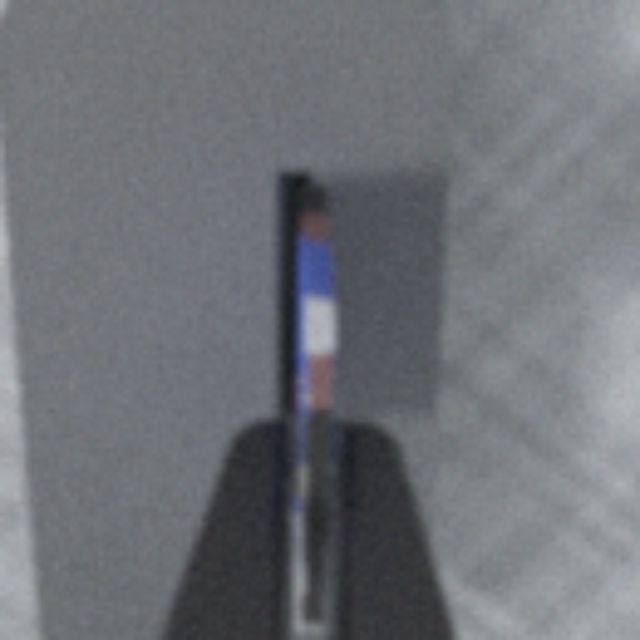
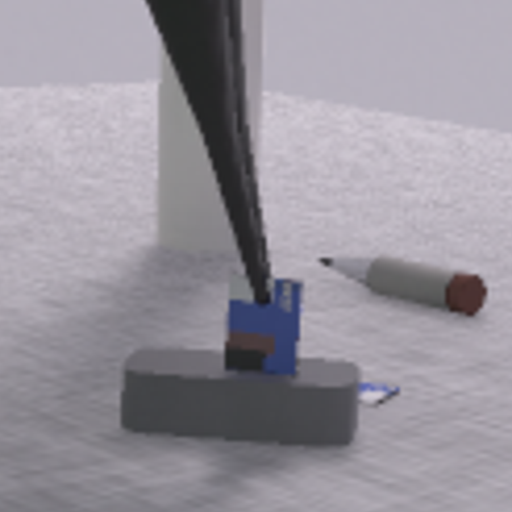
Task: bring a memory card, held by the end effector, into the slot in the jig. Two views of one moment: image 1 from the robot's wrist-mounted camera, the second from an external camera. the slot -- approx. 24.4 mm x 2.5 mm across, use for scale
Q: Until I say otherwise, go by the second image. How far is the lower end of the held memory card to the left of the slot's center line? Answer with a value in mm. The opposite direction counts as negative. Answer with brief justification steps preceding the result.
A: Leading end at (259, 371), slot at (261, 372)
Gap along the axis ≈ 0.6 mm
Pushed straight in, it lands at (259, 372)
Its miss has a component of 1.8 px to the left
Scale that way ≈ 3.0 px/mm
Offset = 1.8 / 3.0 = 0.6 mm
So: +0.6
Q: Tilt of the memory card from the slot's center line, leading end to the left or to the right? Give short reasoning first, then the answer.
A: Leading end at (259, 371)
30 mm back along its center line: (266, 283)
If it were straight, that would be at (263, 282)
The difference has a component of 3.0 px to the right
At about 3.04 px/mm, that's 3.0 / 3.04 = 1.0 mm
Its back end leans asin(1.0 / 30) = 2° that way, so its leading end points to the left
So: left
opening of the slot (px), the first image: (296, 301)
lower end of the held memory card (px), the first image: (311, 309)
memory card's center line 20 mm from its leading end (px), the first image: (314, 417)
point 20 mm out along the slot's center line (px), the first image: (293, 416)
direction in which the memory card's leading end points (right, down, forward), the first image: [-0.08, -0.45, 0.89]
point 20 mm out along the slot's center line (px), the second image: (264, 313)
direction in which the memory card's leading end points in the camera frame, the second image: [-0.09, 0.96, 0.27]
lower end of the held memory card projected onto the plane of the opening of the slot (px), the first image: (311, 306)
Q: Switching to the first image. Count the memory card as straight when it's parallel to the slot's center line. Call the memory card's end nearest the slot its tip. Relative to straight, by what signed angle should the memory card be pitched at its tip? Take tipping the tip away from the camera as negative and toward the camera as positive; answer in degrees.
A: +2°
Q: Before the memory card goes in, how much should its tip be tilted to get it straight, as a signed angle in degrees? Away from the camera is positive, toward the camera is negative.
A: -2°
